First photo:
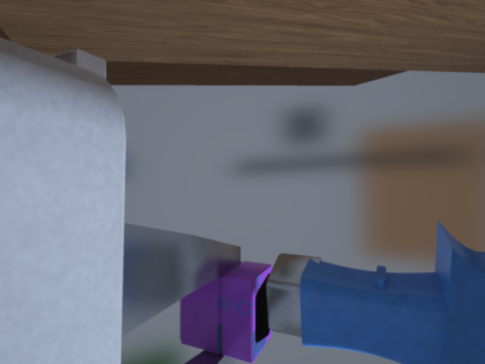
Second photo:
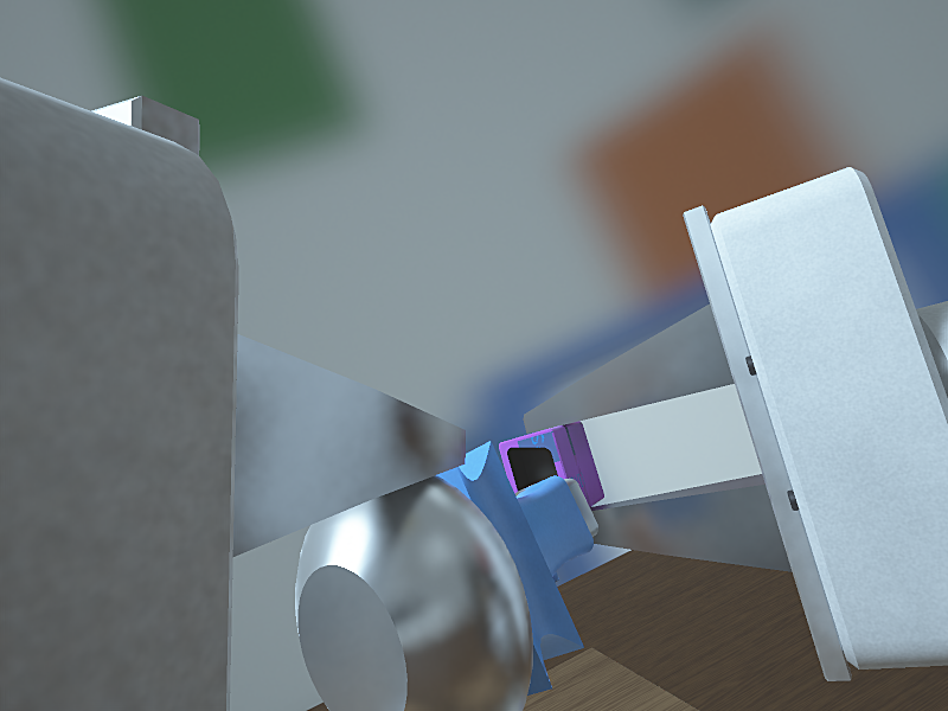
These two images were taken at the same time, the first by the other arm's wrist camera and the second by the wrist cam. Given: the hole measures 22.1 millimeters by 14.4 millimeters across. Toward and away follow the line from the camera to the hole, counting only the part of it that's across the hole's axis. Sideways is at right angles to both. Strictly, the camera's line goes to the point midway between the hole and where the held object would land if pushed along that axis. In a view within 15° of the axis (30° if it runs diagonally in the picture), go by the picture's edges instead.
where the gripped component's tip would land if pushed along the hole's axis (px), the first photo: (251, 290)
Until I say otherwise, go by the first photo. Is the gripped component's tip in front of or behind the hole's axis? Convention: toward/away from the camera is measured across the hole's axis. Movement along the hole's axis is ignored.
in front
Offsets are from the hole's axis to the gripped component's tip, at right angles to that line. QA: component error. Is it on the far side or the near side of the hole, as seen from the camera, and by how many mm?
Near side, 13.4 mm
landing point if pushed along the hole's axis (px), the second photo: (576, 506)
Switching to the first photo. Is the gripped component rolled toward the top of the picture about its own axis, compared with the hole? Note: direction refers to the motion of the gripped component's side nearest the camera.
no
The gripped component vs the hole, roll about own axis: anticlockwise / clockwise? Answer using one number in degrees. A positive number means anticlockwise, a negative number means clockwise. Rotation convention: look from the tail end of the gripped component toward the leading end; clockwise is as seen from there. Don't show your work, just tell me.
+10
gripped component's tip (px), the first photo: (275, 294)
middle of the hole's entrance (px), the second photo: (536, 479)
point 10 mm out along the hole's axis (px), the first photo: (292, 316)
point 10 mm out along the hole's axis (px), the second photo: (522, 485)
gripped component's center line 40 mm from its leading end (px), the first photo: (433, 321)
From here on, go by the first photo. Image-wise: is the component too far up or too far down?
Too far up
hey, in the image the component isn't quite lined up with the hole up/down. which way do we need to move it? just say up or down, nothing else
down
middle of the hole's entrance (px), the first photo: (263, 310)
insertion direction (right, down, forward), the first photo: [-0.91, -0.01, 0.42]
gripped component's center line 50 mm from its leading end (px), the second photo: (482, 566)
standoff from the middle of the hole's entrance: 7.5 mm
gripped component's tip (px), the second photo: (567, 512)
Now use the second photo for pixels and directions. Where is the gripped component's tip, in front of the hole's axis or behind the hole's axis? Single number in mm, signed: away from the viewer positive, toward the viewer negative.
-7.5
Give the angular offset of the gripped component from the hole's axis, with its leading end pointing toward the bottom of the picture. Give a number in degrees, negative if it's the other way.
0
